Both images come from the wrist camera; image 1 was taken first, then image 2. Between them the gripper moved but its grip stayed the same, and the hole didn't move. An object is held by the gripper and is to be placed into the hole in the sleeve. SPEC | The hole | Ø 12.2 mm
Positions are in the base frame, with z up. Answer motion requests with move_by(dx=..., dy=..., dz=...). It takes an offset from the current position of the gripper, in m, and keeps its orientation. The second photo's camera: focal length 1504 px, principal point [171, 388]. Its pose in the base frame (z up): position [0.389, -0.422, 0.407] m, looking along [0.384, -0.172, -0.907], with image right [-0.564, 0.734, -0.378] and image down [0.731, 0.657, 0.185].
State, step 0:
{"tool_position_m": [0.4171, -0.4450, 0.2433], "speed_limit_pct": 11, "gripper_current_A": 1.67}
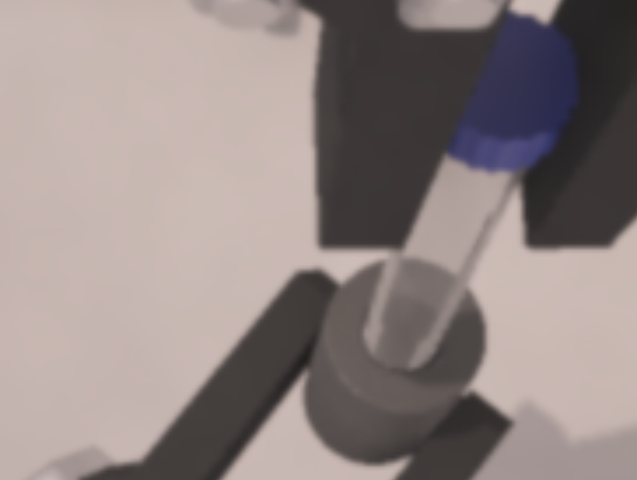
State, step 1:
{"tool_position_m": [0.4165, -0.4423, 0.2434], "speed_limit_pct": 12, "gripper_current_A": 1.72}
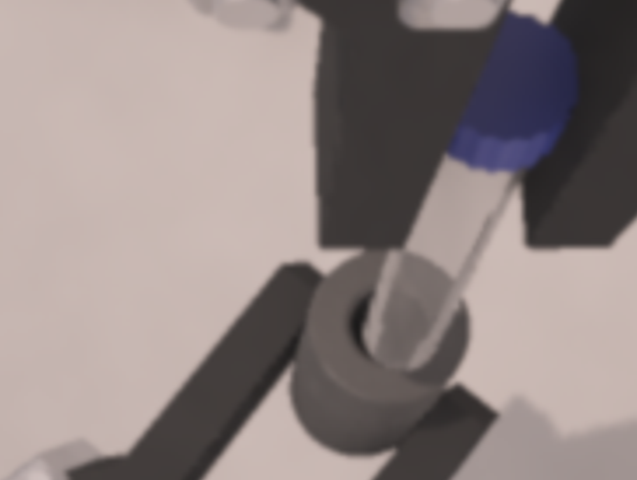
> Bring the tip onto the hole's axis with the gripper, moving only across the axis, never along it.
move_by(dx=-0.0031, dy=-0.0033, dz=-0.0021)
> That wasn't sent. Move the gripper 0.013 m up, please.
move_by(dx=0.0000, dy=0.0000, dz=0.0130)
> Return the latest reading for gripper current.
1.72 A
